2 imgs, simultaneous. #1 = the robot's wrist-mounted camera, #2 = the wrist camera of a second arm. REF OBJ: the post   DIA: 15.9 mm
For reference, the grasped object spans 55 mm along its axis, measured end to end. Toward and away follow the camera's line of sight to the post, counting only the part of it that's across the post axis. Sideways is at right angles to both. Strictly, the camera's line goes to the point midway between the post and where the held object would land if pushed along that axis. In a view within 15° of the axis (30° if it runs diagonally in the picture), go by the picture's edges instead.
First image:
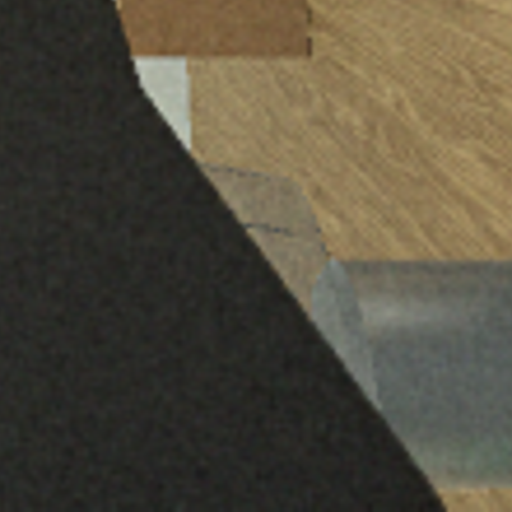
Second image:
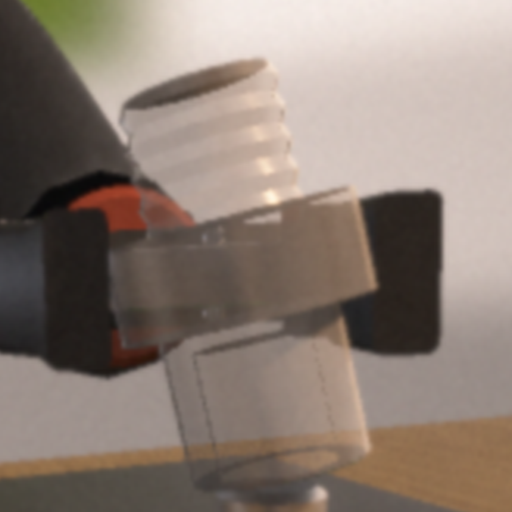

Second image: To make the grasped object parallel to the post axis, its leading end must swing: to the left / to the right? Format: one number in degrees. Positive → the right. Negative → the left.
-11.6
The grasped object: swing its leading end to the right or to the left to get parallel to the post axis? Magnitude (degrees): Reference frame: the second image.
left, 11.6 degrees
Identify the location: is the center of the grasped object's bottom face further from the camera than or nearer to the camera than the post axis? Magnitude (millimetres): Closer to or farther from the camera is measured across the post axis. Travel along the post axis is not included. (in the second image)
nearer, 3 mm
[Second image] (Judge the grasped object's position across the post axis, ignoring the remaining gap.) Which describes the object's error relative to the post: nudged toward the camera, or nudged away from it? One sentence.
It's nudged toward the camera.
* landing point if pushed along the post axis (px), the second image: (278, 489)
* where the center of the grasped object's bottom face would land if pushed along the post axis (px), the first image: (320, 341)
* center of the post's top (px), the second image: (270, 484)
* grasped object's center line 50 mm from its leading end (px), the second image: (202, 122)
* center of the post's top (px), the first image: (333, 369)
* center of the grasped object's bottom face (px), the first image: (283, 341)
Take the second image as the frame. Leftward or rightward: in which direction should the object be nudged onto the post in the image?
Leftward
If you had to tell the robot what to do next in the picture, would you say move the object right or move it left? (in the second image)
I'd say move it left.
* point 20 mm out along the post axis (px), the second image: (270, 350)
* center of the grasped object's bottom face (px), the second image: (278, 467)
